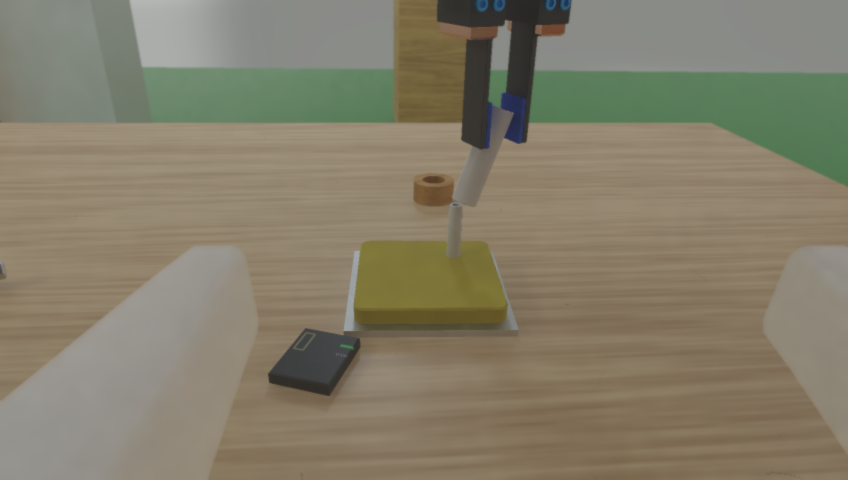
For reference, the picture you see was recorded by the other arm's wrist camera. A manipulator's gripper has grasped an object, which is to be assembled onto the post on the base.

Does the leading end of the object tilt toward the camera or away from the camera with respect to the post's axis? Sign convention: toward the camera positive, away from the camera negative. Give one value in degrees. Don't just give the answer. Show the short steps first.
If it were straight, the object would be seen about 68° from end-on
It's seen about 79° from end-on
Its back end leans 79 - 68 = 11° away from the camera, so its leading end points toward the camera
Answer: 11
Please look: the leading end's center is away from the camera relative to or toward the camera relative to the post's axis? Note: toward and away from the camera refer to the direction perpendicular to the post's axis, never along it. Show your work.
Leading end at (463, 201), post at (456, 204)
Gap along the axis ≈ 3.0 mm
Pushed straight on, it lands at (463, 207)
Its miss has a component of 2.6 px toward the camera
Scale that way ≈ 0.79 px/mm
Offset = 2.6 / 0.79 = 3.3 mm
Answer: toward
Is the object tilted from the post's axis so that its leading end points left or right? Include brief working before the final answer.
Leading end at (463, 201)
30 mm back along its center line: (487, 142)
If it were straight, that would be at (467, 140)
The difference has a component of 20.4 px right
At about 2.19 px/mm, that's 20.4 / 2.19 = 9.3 mm
Its back end leans asin(9.3 / 30) = 18° that way, so its leading end points left
Answer: left
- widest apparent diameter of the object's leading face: 26 px
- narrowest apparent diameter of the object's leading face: 5 px
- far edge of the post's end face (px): (456, 202)
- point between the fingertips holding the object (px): (493, 142)
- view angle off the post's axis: 68°
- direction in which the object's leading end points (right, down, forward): [-0.35, 0.90, 0.27]
